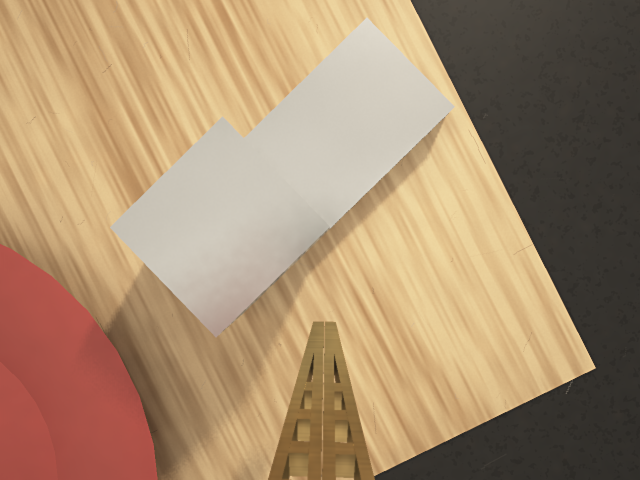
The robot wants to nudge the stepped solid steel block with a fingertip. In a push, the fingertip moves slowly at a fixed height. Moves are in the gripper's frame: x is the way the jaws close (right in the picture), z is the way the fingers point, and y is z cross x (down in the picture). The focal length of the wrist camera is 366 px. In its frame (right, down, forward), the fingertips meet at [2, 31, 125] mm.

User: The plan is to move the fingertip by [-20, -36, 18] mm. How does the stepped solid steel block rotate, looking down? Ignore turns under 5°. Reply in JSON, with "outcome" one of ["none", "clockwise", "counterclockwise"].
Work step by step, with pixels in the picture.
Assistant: The push goes from [324, 329] to [268, 212].
In the picture, it goes mostly up.
The center of mass is at [267, 198]. Projected to the push's height, it's at [260, 193].
The push's line passes through the center of mass.
Pushing up, through the center of mass, slides it with almost no turn.
Answer: {"outcome": "none"}
